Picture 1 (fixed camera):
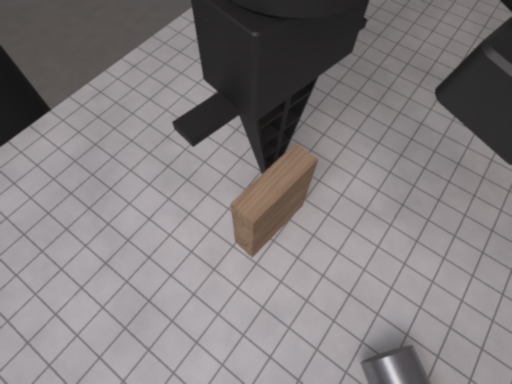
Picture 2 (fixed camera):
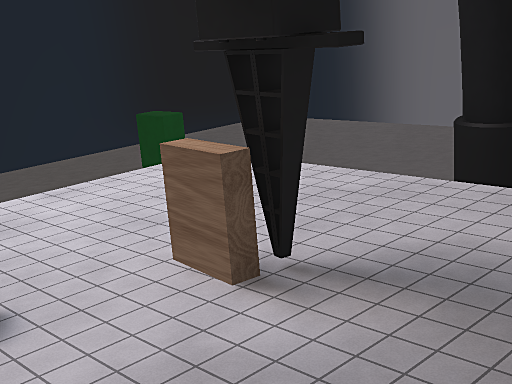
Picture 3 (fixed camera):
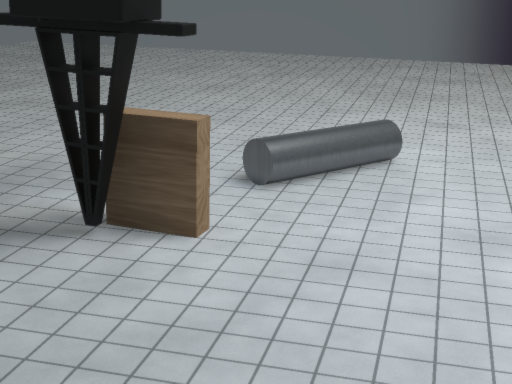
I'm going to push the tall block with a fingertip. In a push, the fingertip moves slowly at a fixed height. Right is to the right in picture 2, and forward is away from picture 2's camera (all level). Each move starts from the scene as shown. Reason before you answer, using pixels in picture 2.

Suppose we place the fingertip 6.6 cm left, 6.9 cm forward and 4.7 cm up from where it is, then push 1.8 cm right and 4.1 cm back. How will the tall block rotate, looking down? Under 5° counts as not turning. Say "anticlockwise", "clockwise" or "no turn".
Center of mass: [208, 207]
Path: [169, 157] to [191, 168]
Looking along the push, its line passes 0.1 cm left of the center of mass.
That leaves almost no lever to turn it.
Answer: no turn

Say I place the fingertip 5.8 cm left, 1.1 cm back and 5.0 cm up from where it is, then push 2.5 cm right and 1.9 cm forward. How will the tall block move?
Center of mass: [208, 207]
Path: [162, 180] to [212, 168]
The push is 5.5 cm up, and the edge of the base is 0.9 cm past the center of mass.
Tipping takes table friction over about 0.2, and most tables have more.
Answer: It starts to tip over.

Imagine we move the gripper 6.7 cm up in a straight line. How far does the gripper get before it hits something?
Path of the gripper's tip: [282, 255] to [273, 134]
Height above the table: 0.6 cm to 7.3 cm
Nothing is in the way.
Answer: All the way

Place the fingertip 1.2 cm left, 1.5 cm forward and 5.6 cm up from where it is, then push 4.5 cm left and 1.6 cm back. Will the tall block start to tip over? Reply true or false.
Center of mass: [208, 207]
Path: [252, 151] to [167, 163]
The push is 6.2 cm up, and the edge of the base is 1.0 cm past the center of mass.
Tipping takes table friction over about 0.2, and most tables have more.
Answer: true

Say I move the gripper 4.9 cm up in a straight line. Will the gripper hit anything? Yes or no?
Path of the gripper's tip: [282, 255] to [275, 167]
Height above the table: 0.6 cm to 5.5 cm
Nothing is in the way.
Answer: No
